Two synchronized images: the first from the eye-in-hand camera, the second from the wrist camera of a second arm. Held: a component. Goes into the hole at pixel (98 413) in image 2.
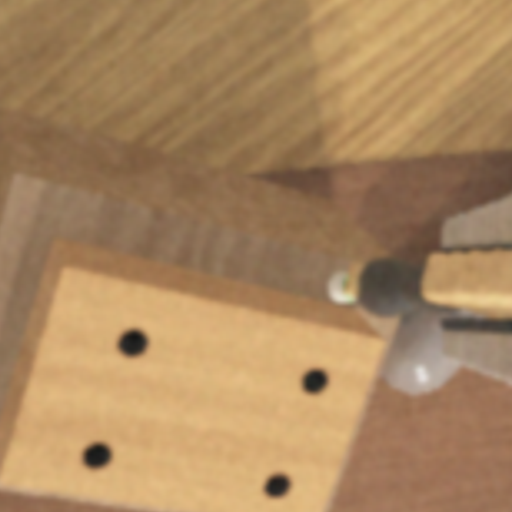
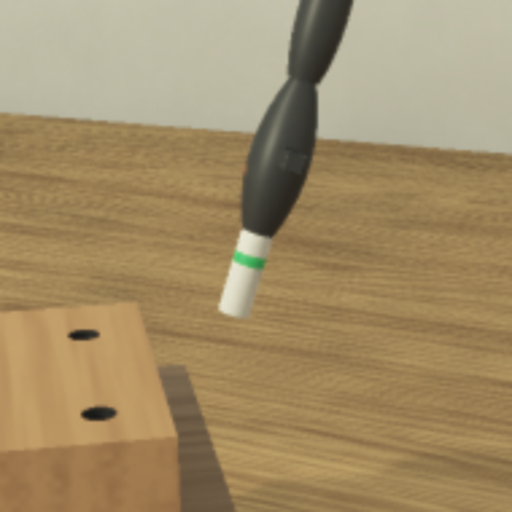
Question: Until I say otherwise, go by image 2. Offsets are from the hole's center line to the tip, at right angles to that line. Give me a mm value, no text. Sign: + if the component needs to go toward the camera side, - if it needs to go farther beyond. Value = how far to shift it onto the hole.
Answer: 9.4
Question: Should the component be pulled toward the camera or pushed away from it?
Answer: pulled
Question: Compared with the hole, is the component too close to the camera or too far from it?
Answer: Too far
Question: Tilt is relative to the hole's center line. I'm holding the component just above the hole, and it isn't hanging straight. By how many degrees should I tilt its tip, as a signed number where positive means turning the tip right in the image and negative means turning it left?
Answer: 18°
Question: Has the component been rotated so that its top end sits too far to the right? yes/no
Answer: yes
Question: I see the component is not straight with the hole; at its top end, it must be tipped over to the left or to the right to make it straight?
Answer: It must be tipped to the left.
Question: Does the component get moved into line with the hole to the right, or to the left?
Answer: left
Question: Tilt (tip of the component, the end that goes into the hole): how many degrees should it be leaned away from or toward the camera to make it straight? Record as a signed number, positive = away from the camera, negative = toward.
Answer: 8°
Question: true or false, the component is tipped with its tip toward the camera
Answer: true
